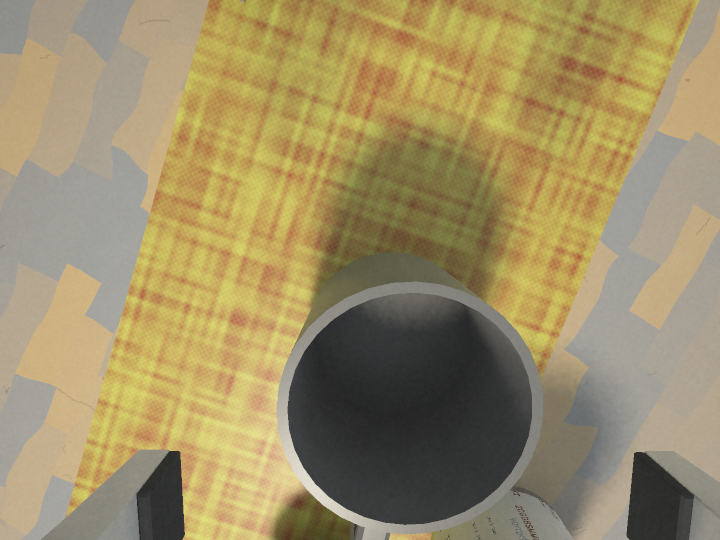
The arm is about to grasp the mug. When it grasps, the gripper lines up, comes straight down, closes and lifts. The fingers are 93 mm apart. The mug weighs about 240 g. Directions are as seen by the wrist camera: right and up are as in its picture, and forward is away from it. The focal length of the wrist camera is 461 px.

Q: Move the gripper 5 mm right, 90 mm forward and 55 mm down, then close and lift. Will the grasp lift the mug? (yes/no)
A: yes
